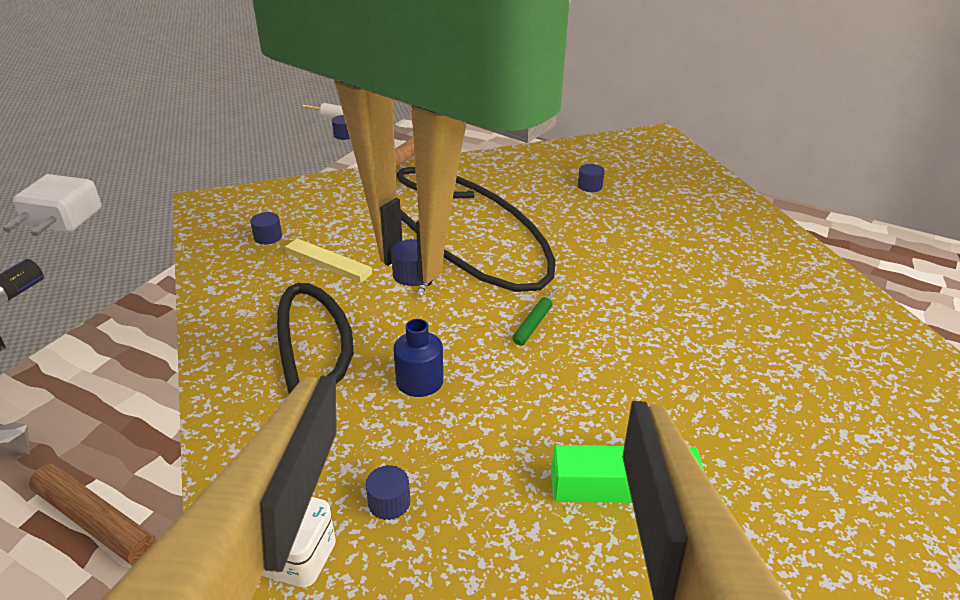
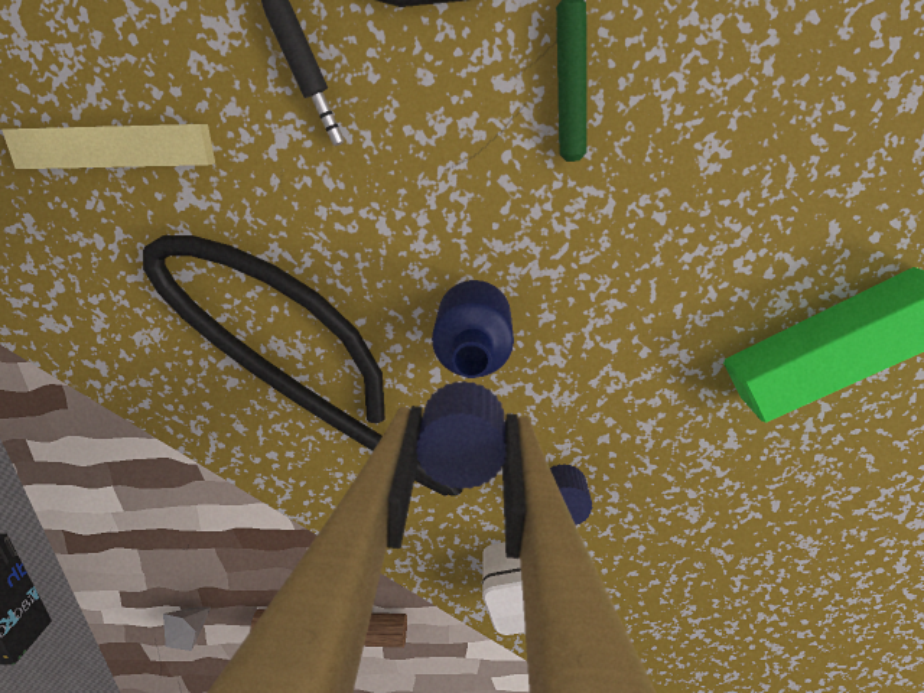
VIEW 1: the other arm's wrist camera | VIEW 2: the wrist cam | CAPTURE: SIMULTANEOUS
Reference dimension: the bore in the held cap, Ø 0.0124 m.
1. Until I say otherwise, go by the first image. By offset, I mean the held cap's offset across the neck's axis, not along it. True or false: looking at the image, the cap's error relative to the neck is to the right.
False
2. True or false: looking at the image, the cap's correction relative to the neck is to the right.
True
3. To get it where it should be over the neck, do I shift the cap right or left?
right
